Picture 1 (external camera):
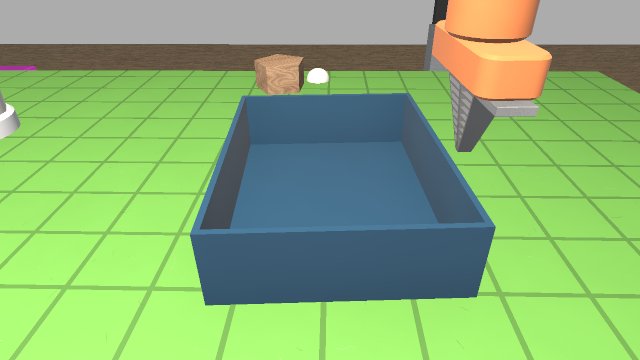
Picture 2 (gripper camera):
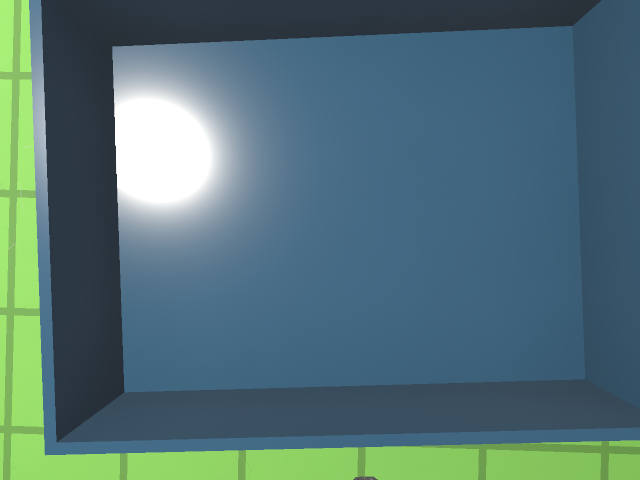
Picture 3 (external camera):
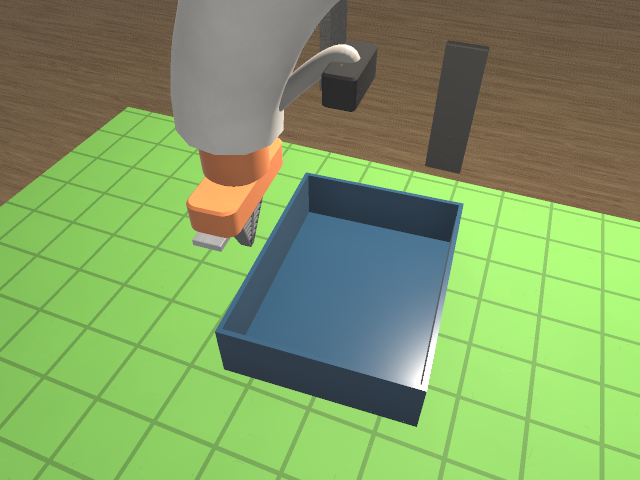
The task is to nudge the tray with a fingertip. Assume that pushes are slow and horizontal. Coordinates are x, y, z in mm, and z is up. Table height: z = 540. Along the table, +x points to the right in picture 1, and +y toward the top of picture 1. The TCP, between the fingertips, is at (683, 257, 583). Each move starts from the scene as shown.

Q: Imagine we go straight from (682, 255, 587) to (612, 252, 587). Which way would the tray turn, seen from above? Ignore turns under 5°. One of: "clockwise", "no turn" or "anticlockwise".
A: no turn

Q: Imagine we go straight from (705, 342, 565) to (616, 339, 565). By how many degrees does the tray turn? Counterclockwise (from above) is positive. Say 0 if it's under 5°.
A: 17

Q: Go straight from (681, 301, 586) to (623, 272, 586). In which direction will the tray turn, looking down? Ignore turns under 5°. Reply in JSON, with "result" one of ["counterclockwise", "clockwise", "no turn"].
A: {"result": "no turn"}
